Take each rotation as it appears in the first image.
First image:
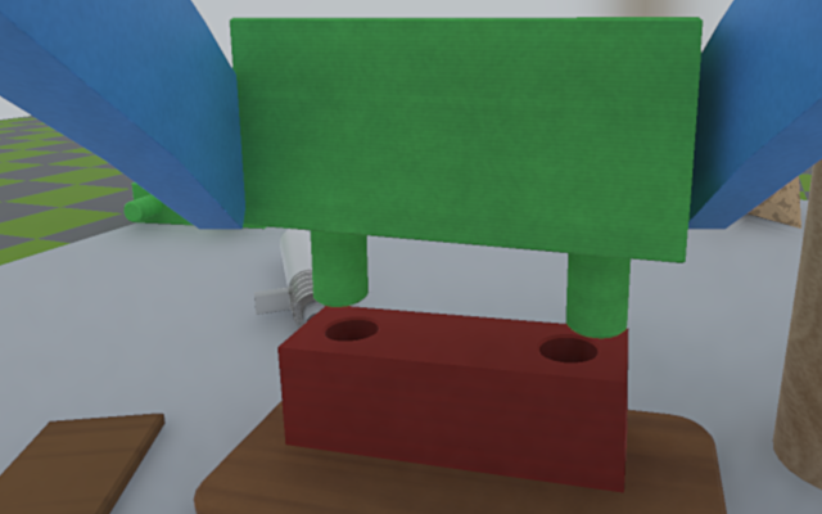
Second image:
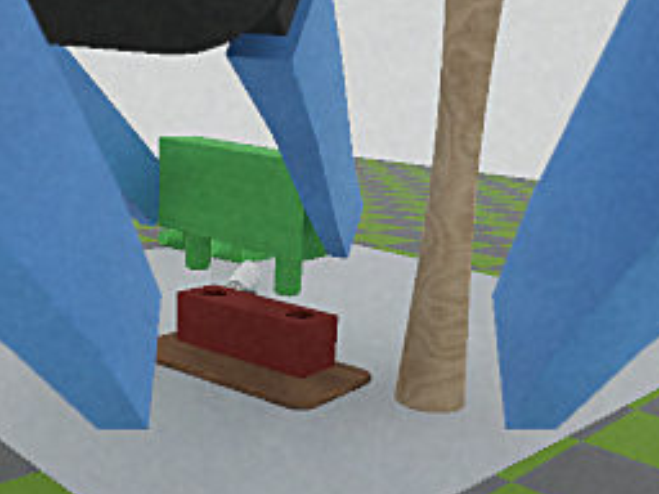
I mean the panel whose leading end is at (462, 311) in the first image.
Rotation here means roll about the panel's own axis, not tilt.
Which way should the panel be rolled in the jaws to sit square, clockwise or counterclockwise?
Counterclockwise

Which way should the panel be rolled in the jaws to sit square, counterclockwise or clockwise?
Counterclockwise
